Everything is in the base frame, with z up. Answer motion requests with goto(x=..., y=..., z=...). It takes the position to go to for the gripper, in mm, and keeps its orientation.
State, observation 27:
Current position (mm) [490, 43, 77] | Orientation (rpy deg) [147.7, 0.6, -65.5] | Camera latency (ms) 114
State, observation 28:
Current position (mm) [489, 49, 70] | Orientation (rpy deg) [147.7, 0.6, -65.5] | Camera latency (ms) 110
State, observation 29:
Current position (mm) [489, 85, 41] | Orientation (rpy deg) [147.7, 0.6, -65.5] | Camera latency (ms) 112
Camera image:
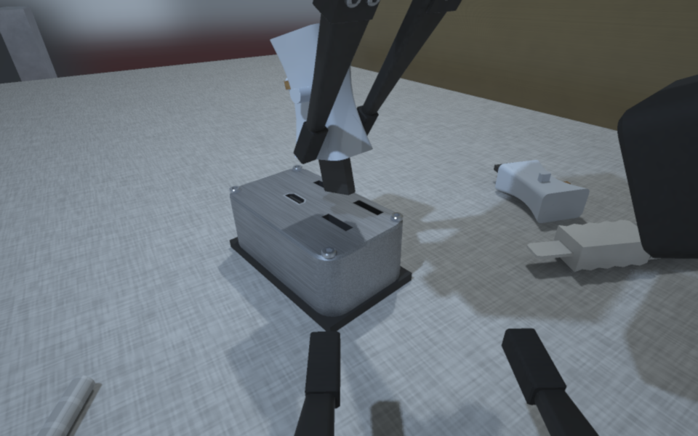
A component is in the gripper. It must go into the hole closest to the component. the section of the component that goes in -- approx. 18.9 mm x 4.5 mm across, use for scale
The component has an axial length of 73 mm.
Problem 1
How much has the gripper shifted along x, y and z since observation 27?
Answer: [-1, 42, -36]

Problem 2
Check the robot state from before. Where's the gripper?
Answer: [489, 85, 41]

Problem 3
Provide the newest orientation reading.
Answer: [147.7, 0.6, -65.5]

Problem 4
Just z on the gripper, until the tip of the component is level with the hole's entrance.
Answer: goto(x=489, y=85, z=25)
